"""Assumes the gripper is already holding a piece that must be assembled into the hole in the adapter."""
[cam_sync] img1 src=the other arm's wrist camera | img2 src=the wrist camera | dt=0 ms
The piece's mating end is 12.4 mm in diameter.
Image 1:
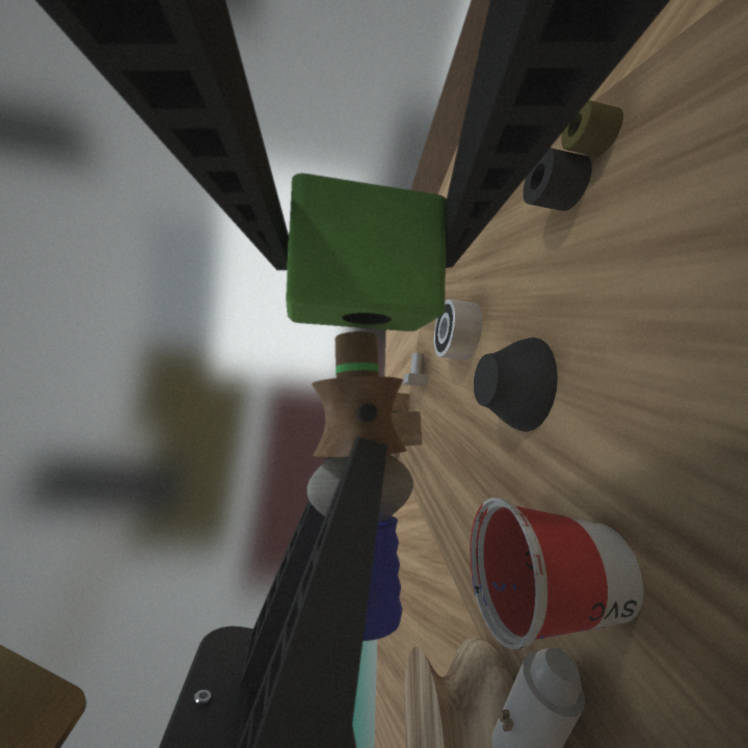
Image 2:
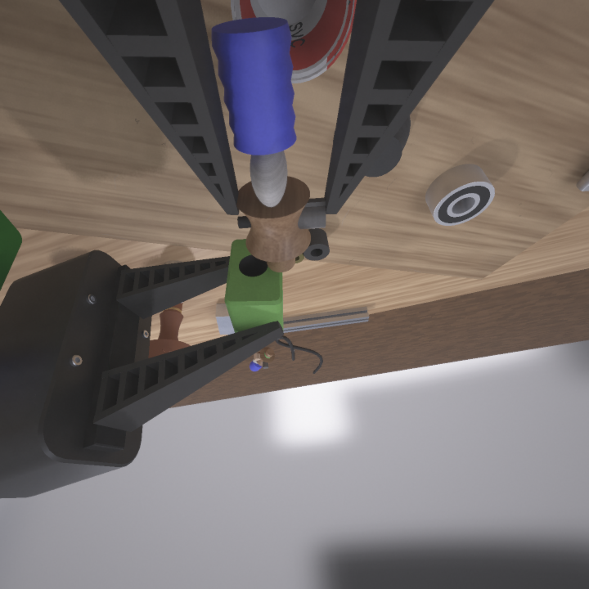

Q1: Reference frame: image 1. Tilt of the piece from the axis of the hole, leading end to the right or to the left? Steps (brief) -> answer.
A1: Leading end at x=355, y=336
50 mm back along its center line: x=362, y=514
If it were straight, that would be at x=349, y=511
The difference has a component of 13.2 px to the right
At about 3.6 px/mm, that's 13.2 / 3.6 = 3.7 mm
Its rear end leans asin(3.7 / 50) = 4° that way, so its leading end points to the left
=> Left
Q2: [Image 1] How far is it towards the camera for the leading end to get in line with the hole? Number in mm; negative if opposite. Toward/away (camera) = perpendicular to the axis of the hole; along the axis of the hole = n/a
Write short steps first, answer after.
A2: Image 1: leading end at x=355, y=336, hole at x=366, y=319
Image 2: leading end at x=281, y=262, hole at x=253, y=265
Let g be the gap along the axis, d the offset away from image 1's camera, and s the offset to the right in image 1
s ≈ -2.9 mm
In image 1 it looks 5.3 mm out along the axis: 0.97 g + 0.23 d = 5.3
In image 2 it looks 12.3 mm across the axis (right is positive): 1.0 d - 0.01 s = 12.3
Solving: g = 2.6 mm, d = 12.3 mm
=> 12.3
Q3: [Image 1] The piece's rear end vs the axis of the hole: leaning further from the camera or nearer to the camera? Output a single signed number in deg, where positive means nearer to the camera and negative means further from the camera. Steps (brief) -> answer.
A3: If it were straight, the piece would be seen about 80° from end-on
It's seen about 76° from end-on
Its rear end leans 80 - 76 = 4° nearer to the camera, so its leading end points further from the camera
=> 4
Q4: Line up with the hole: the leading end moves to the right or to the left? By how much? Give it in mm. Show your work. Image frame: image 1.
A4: Leading end at x=355, y=336, hole at x=366, y=319
Gap along the axis ≈ 2.5 mm
Pushed straight in, it lands at x=356, y=328
Its miss has a component of 10.3 px to the left
Scale that way ≈ 3.61 px/mm
Offset = 10.3 / 3.61 = 2.9 mm
=> Right, 2.9 mm
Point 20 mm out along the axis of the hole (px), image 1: x=364, y=395
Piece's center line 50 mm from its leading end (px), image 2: x=265, y=145
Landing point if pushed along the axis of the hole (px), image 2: x=281, y=266
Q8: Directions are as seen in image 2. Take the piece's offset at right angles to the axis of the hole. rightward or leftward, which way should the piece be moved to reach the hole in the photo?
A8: leftward
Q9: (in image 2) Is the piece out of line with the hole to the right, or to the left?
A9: right
